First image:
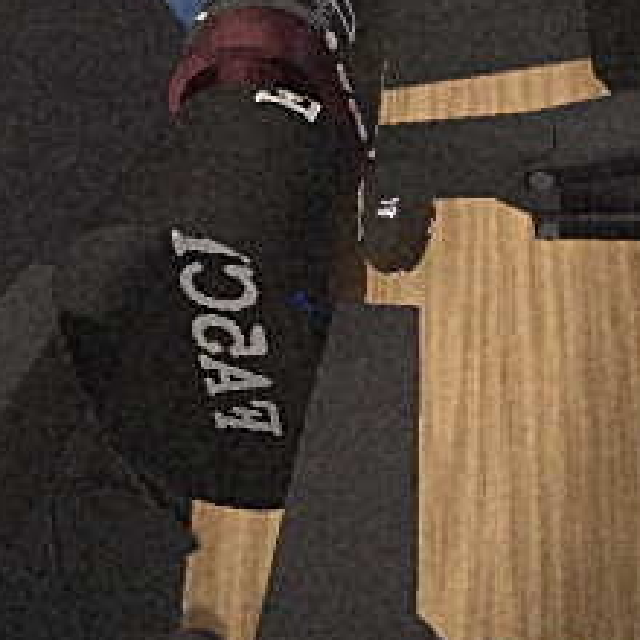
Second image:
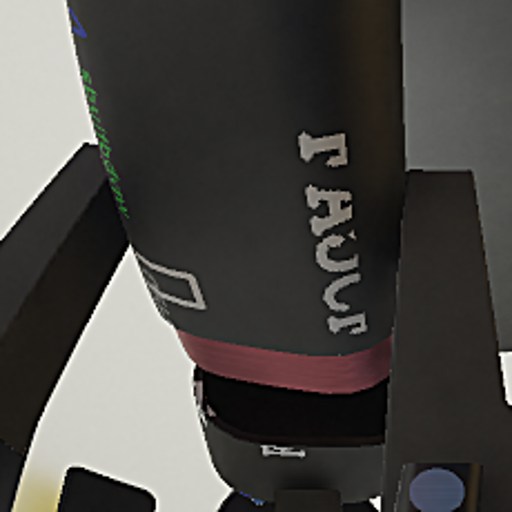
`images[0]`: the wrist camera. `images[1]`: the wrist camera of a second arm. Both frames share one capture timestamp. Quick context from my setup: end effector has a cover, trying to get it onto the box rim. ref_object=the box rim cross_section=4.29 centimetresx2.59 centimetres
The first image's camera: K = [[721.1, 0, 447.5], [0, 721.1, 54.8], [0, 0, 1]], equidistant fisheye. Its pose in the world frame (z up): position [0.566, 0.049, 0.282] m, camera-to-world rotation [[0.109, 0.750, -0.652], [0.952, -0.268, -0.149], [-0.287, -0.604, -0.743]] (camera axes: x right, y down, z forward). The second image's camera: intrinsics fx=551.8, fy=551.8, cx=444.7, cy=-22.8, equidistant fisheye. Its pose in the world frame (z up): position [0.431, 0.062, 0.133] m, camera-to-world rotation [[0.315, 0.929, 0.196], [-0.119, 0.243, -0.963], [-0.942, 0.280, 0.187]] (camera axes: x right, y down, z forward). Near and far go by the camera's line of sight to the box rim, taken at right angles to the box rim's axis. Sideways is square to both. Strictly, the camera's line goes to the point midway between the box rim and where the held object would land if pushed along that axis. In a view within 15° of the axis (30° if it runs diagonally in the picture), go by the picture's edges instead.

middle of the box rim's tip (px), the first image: (265, 157)
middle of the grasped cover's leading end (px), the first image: (265, 226)
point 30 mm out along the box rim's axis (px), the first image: (226, 296)
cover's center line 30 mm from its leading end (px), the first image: (206, 366)
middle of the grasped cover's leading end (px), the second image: (310, 383)
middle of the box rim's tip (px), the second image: (289, 332)
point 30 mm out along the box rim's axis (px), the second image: (313, 411)
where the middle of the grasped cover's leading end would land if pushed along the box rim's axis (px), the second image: (299, 341)
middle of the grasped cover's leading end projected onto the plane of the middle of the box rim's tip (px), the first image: (281, 166)

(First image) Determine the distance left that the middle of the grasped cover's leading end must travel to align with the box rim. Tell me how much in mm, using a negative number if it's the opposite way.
3

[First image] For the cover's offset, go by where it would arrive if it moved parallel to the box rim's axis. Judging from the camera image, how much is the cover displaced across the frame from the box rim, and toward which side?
3 mm toward the right

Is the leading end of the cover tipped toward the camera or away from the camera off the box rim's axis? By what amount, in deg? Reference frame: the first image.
away, 8.7 deg

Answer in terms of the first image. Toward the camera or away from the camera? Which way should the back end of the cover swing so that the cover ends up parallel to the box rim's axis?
away

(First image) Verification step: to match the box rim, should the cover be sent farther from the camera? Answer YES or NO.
NO

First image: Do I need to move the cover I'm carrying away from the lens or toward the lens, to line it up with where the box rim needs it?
I need to move it toward the lens.

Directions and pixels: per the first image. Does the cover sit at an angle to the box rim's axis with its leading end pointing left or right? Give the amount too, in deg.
right, 5.9 deg

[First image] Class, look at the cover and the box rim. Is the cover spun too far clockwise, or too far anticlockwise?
clockwise

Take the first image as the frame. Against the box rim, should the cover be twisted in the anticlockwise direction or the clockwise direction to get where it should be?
anticlockwise

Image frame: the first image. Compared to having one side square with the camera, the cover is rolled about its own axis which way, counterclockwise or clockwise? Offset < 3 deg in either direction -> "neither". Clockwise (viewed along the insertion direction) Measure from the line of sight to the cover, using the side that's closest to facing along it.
counterclockwise

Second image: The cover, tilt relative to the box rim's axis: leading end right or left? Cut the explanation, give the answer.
right
